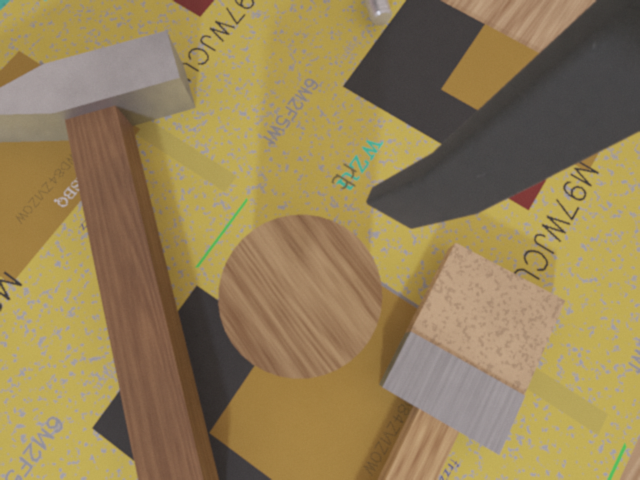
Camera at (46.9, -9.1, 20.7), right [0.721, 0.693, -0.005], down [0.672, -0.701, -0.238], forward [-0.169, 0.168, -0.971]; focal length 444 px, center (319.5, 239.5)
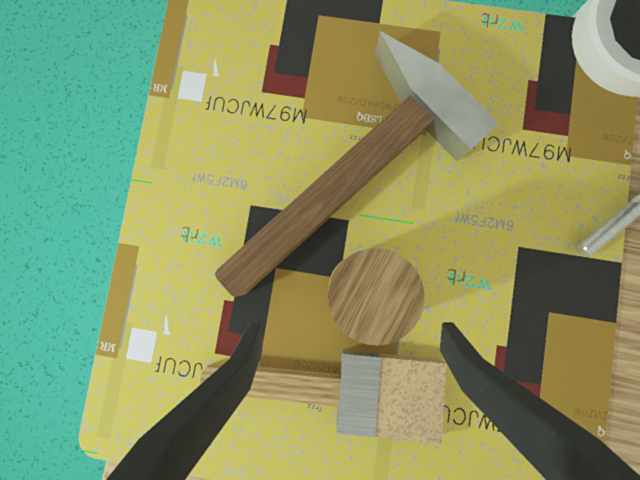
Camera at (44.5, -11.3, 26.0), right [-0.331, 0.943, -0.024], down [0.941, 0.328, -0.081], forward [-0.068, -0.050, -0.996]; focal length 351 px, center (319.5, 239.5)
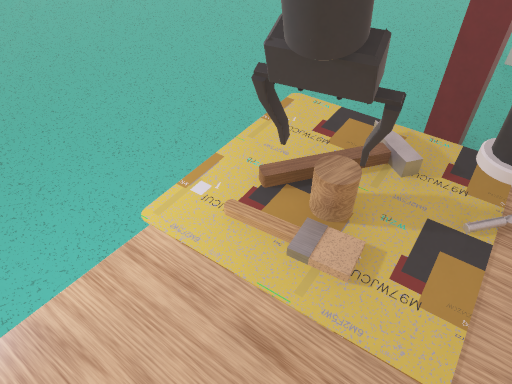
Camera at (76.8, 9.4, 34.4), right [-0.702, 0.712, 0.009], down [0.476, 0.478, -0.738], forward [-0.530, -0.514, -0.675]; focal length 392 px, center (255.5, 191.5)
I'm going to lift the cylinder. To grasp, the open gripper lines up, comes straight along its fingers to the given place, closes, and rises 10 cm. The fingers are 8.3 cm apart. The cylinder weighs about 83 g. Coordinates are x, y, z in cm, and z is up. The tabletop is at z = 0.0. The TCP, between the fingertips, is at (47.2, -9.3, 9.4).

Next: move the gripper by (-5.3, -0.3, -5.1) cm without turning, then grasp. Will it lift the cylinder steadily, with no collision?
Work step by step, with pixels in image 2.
Open fingertips: (301, 237) and (435, 236)
Their height above the table: 4.3 cm
Way in: clear.
The fingers overlap it by 2.1 cm from their tips.
They meet a corner or a slope.
That's too steep for friction to hold.
Answer: No

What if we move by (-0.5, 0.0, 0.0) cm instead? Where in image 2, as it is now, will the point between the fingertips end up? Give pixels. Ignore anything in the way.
(354, 327)

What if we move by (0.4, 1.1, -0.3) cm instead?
(369, 352)

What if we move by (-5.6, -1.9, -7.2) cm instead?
(343, 229)

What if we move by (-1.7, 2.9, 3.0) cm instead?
(442, 336)
